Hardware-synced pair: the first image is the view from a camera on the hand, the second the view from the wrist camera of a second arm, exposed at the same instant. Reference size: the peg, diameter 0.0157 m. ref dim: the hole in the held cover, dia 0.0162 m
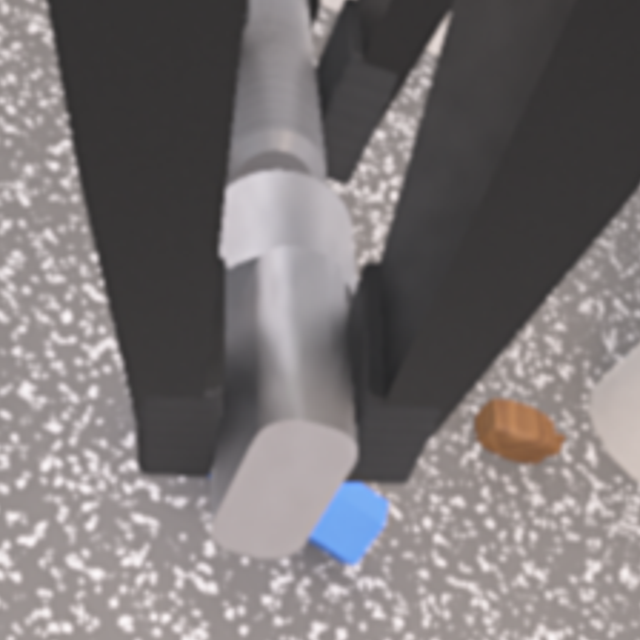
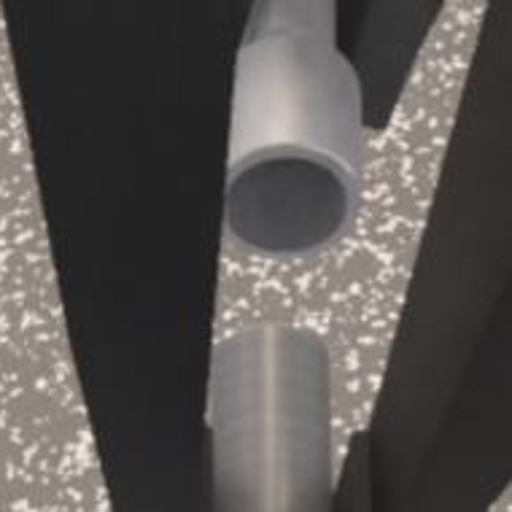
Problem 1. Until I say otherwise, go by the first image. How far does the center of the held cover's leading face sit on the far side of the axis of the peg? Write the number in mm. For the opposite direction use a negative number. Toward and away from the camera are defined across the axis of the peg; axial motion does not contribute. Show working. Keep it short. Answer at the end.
The first image: leading end at (276, 237), peg at (273, 188)
The second image: leading end at (285, 207), peg at (269, 350)
Let g be the gap along the axis, d the offset away from the first image's camera, and s the offset to the right in the first image
s ≈ 0.0 mm
In the first image it looks 6.2 mm out along the axis: 0.53 g + 0.85 d = 6.2
In the second image it looks 17.4 mm out along the axis: 0.82 g - 0.49 d + 0.28 s = 17.4
Solving: g = 18.6 mm, d = -4.3 mm
So: -4.3
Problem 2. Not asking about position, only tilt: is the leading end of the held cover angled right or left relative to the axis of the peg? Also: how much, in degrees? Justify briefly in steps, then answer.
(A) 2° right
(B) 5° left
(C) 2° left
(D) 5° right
Leading end at (276, 237)
30 mm back along its center line: (279, 395)
If it were straight, that would be at (285, 389)
The difference has a component of 7.0 px left
At about 8.56 px/mm, that's 7.0 / 8.56 = 0.8 mm
Its back end leans asin(0.8 / 30) = 2° that way, so its leading end points right
So: A
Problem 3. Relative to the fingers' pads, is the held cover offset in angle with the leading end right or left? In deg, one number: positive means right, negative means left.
1
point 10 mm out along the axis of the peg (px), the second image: (269, 283)
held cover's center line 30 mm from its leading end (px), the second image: (285, 28)
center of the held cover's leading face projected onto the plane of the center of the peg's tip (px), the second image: (286, 331)
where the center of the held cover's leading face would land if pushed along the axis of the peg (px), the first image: (271, 160)
